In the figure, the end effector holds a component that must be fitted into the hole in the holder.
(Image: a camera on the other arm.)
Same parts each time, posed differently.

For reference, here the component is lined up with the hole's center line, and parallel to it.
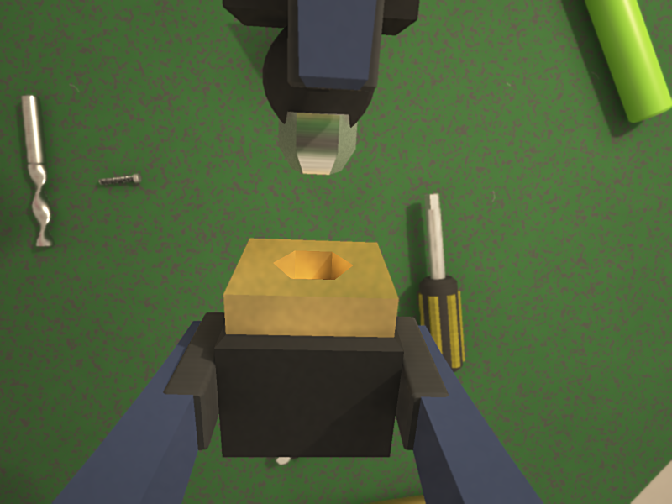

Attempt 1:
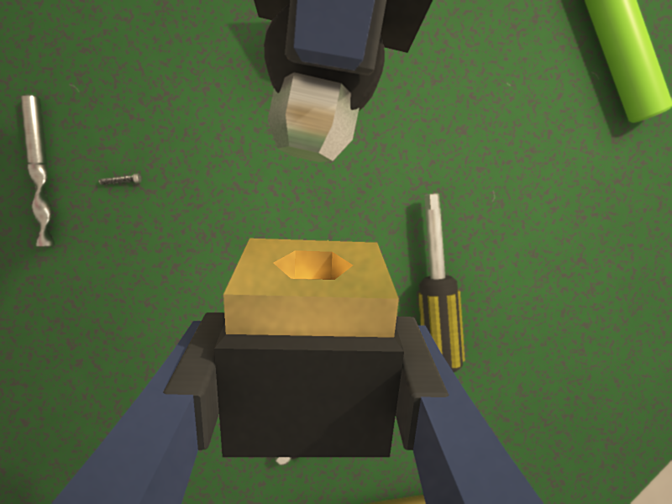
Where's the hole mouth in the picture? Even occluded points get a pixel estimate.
(313, 264)

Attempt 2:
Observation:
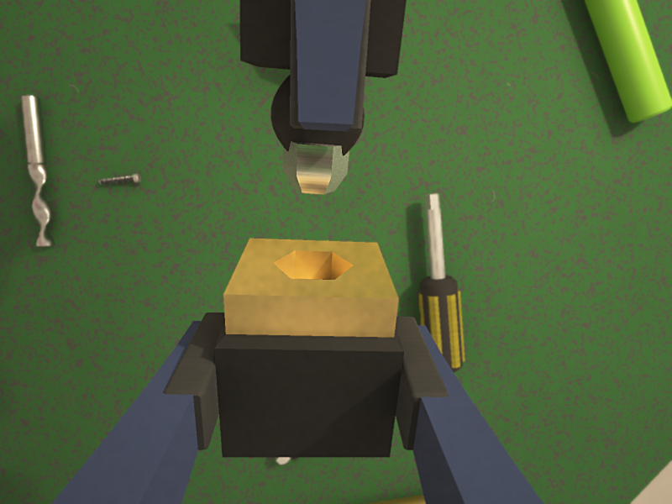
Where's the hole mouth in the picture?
(313, 264)
